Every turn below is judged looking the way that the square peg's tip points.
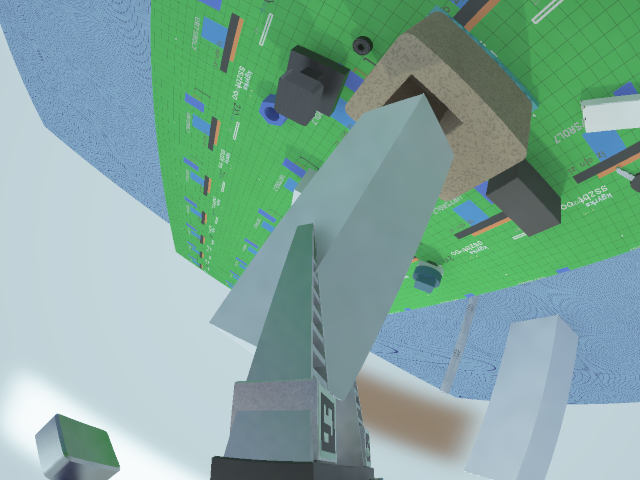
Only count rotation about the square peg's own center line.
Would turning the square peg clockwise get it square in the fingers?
Yes
